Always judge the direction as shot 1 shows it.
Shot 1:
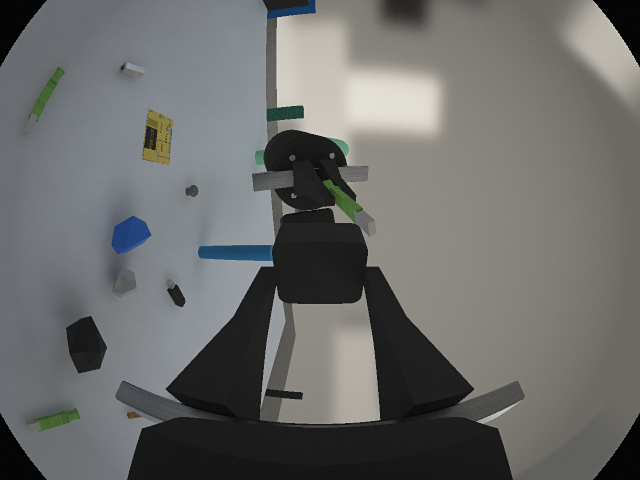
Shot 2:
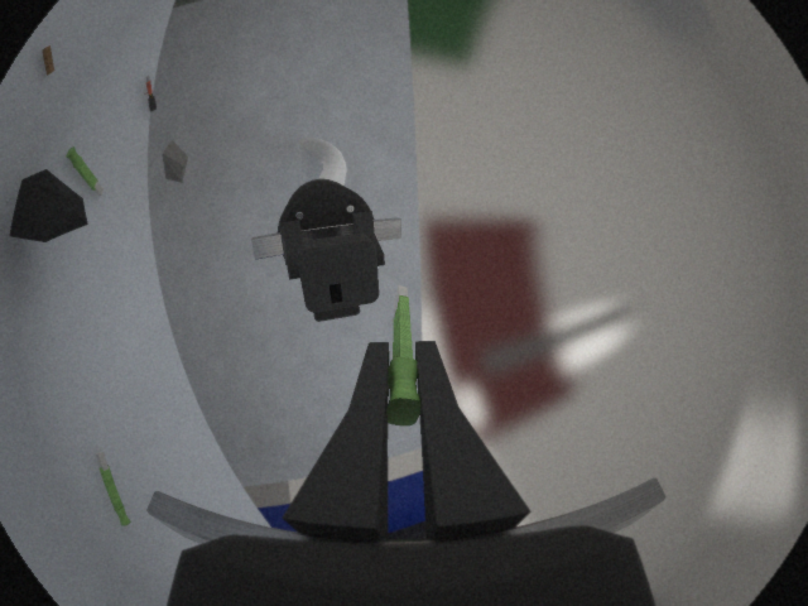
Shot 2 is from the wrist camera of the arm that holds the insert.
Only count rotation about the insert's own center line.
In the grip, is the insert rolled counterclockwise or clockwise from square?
Counterclockwise
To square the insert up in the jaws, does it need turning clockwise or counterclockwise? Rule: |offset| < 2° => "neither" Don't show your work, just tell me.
Clockwise
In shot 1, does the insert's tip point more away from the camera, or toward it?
Toward
